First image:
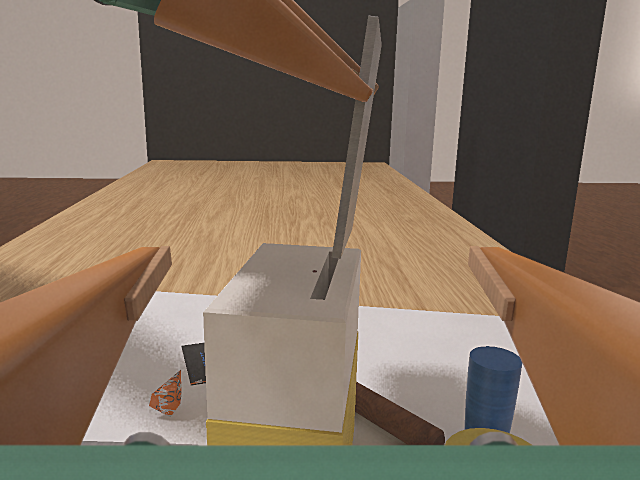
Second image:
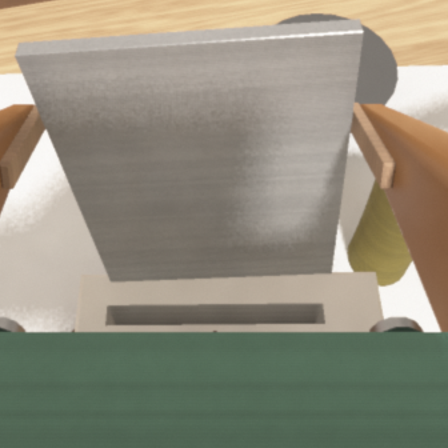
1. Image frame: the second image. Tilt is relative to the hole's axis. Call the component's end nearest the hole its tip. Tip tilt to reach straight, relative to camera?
6° away from the camera.
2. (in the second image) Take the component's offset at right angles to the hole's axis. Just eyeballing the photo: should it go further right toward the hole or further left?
It should go further left.
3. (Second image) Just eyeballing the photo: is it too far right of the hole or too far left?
It's too far right.
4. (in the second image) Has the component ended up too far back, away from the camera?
Yes
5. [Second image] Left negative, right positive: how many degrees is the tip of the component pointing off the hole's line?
4°
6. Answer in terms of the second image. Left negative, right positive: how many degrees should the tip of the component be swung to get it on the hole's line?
-4°
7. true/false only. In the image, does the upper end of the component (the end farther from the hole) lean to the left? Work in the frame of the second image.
true
